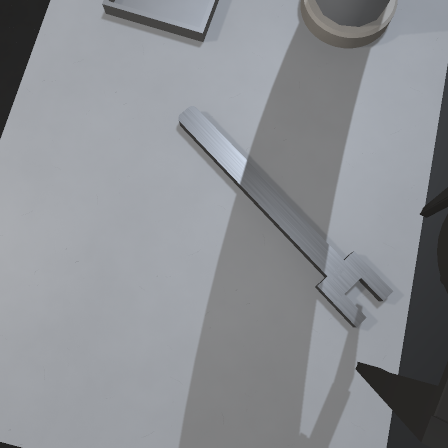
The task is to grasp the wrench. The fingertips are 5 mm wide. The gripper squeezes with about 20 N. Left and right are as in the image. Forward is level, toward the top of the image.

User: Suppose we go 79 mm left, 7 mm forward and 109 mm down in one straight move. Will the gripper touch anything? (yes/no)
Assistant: yes
